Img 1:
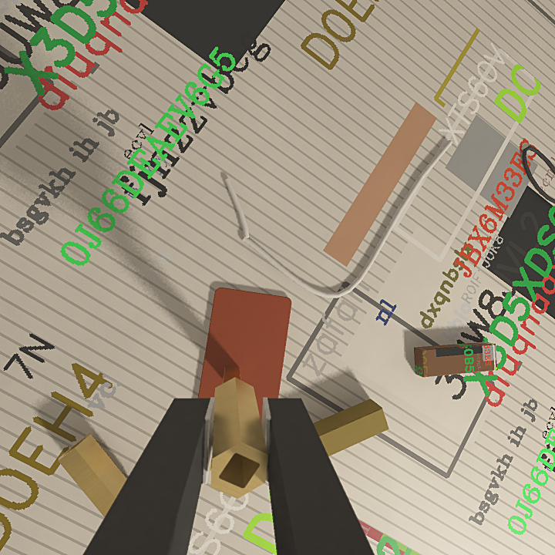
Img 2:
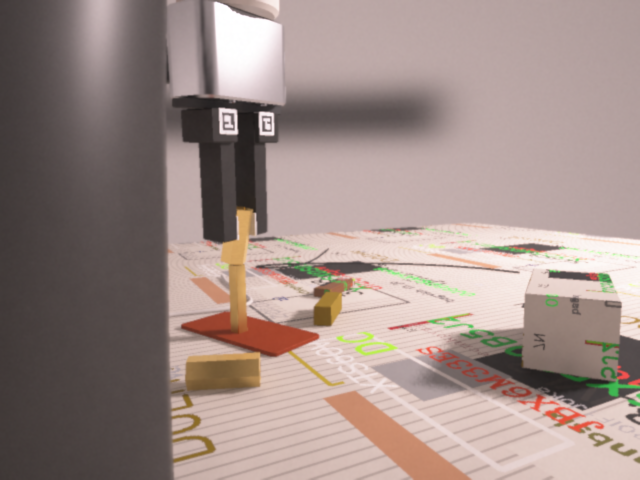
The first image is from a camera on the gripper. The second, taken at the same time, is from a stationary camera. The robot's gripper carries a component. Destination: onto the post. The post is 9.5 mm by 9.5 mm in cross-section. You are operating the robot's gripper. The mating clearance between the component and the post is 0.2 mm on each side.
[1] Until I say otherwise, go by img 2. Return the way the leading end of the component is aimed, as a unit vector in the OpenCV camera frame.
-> [-0.17, 0.97, 0.20]

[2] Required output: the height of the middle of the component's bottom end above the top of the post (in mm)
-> 2

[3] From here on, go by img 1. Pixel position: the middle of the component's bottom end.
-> (233, 397)

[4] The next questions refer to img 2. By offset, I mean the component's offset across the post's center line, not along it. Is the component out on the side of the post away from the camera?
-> Yes

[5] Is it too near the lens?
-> No

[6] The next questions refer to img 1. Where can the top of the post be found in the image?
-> (231, 405)

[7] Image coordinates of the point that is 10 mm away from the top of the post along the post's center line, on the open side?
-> (232, 414)

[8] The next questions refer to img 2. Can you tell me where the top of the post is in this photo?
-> (236, 264)

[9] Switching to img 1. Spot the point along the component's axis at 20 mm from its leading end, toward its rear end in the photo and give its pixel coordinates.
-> (236, 425)

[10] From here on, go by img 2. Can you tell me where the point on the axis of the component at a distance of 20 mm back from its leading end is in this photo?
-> (236, 237)

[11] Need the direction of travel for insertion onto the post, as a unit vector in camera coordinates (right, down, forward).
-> [0.01, 0.99, 0.13]

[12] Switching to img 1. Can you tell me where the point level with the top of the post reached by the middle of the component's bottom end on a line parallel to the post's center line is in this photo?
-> (233, 395)

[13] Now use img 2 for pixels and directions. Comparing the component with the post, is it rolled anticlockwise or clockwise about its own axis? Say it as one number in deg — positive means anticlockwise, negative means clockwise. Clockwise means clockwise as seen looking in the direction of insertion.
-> -24

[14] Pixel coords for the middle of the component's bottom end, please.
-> (233, 261)

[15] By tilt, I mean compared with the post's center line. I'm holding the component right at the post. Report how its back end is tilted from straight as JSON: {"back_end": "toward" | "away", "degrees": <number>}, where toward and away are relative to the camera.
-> {"back_end": "toward", "degrees": 6}

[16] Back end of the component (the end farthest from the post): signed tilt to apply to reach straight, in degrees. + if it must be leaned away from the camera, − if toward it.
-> 6°

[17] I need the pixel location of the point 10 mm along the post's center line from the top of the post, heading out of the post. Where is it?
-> (236, 252)

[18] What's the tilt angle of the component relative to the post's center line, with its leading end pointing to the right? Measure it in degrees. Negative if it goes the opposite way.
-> -9

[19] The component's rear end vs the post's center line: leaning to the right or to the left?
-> Right

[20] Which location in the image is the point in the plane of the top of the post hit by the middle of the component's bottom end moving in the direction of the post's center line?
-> (233, 264)

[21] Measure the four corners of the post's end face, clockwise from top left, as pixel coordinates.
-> (228, 264), (237, 263), (245, 264), (236, 266)

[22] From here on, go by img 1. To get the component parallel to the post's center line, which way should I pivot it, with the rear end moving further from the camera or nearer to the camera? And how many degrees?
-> 11 deg nearer

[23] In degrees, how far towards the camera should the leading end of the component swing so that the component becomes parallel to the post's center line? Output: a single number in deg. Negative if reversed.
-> -11
